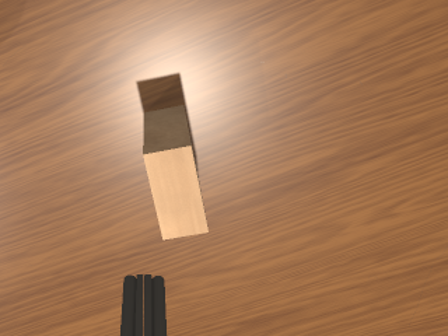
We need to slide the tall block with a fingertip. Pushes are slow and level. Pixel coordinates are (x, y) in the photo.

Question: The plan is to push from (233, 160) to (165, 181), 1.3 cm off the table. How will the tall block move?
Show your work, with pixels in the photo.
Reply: In the photo, it goes mostly left.
The center of mass is at (174, 168). Projected to the push's height, it's at (172, 154).
The push's line passes below the center of mass.
Pushing left, below the center of mass, turns it clockwise.
Answer: It slides, and turns clockwise by about 45° (seen from above).
